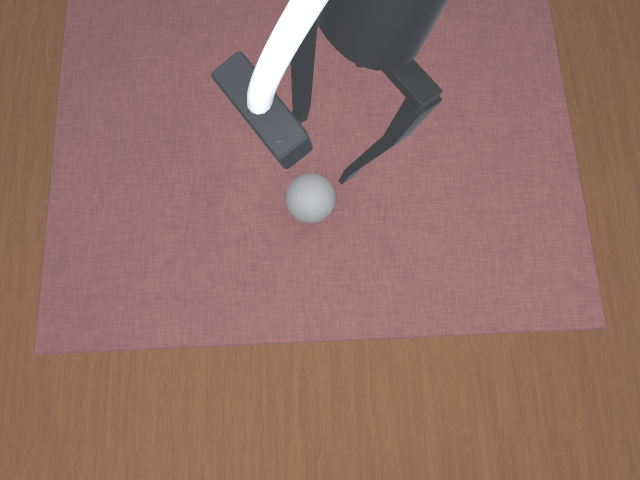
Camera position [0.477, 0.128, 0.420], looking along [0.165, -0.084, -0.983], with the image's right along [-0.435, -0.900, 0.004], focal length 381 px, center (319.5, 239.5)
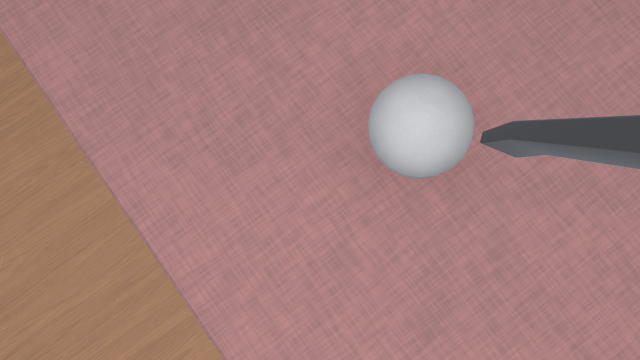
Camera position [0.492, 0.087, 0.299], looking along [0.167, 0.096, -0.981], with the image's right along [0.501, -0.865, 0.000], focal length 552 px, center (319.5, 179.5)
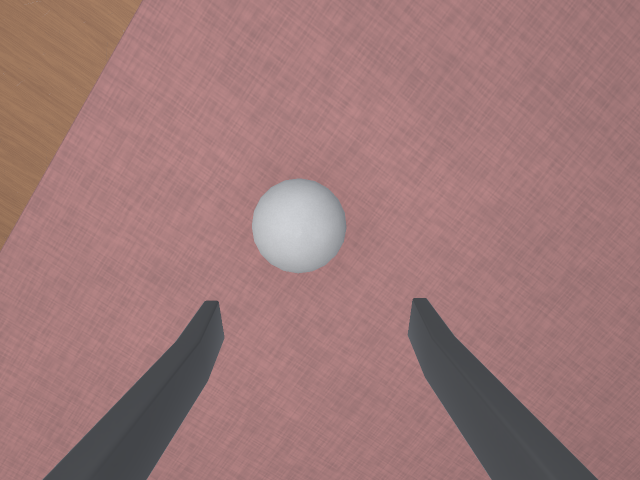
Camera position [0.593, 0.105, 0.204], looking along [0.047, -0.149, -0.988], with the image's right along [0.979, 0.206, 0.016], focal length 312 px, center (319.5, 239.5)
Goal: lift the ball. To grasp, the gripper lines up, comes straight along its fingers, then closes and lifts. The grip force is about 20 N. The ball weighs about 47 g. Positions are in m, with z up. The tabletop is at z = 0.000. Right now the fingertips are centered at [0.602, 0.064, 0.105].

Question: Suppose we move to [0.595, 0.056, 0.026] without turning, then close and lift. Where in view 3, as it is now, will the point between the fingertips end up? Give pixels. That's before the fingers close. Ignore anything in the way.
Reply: [301, 274]

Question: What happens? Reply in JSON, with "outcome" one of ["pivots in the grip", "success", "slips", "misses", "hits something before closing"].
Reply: {"outcome": "slips"}

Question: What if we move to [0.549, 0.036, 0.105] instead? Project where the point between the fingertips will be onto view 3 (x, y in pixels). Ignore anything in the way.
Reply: [148, 364]

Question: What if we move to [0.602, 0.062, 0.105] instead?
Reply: [315, 324]

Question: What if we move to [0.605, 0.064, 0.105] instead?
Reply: [326, 320]

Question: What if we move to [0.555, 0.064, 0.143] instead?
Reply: [96, 349]
